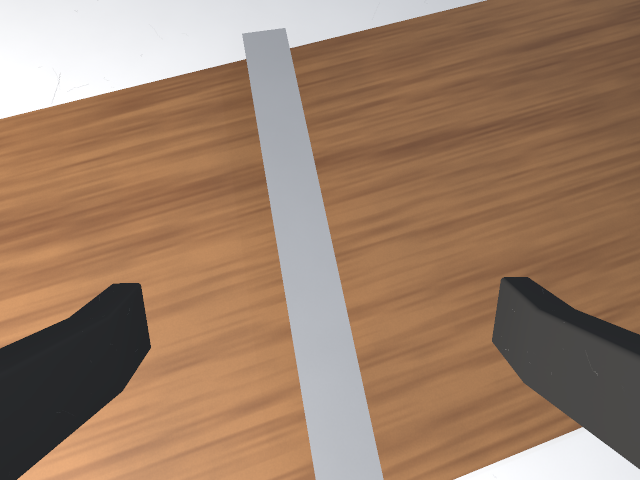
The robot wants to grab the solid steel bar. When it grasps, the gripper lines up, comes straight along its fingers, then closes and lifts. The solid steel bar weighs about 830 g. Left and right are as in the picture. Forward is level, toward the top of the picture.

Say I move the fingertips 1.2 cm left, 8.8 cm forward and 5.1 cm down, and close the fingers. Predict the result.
The fingers miss it, and close on air.
